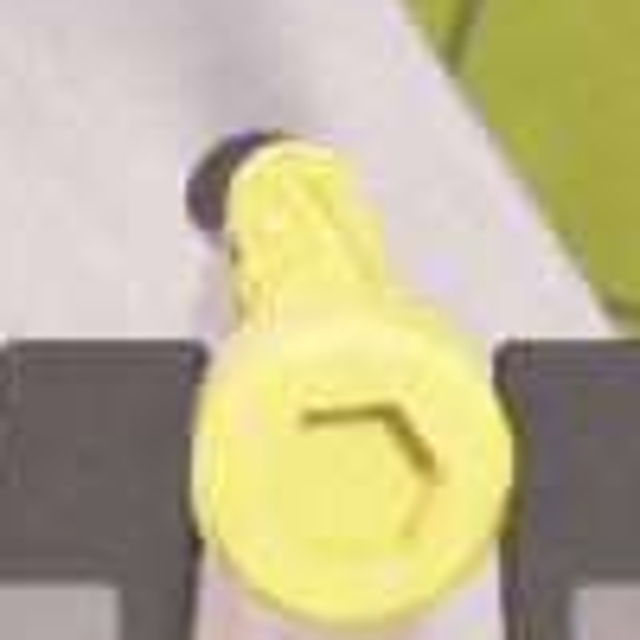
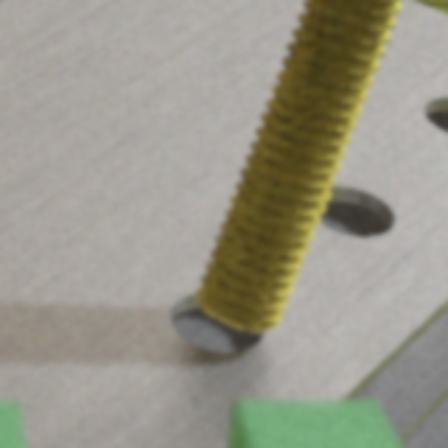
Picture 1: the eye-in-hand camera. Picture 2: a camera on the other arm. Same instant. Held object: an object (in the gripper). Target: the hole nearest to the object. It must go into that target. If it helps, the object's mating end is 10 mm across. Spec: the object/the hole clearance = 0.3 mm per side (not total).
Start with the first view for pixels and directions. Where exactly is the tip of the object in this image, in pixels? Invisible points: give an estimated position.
x=292, y=203
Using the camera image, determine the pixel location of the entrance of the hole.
x=255, y=194
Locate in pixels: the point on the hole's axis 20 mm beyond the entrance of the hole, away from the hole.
x=305, y=331
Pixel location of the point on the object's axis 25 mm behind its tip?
x=313, y=298
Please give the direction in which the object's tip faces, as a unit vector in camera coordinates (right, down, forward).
[-0.10, -0.15, 0.98]
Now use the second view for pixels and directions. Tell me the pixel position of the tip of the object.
x=237, y=310
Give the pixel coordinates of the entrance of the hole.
x=217, y=321
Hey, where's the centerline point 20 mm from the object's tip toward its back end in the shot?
x=298, y=148
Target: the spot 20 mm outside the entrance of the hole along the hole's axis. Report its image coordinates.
x=248, y=174
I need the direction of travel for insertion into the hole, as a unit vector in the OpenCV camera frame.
[-0.06, 0.84, 0.54]
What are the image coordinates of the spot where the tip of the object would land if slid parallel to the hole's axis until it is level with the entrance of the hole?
x=232, y=333
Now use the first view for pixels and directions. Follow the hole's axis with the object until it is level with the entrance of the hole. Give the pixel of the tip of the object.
x=284, y=183
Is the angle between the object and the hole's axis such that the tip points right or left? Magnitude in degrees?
Right, 2.5°
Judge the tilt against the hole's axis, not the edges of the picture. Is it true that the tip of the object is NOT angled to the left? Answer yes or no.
yes
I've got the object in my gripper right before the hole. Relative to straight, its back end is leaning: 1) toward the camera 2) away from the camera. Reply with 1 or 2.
1
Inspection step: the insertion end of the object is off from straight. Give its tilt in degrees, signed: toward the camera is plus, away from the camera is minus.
-15.6°
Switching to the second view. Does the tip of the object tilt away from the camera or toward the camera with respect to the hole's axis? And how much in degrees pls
Toward, 13.9°
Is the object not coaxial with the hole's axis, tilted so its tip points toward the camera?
Yes
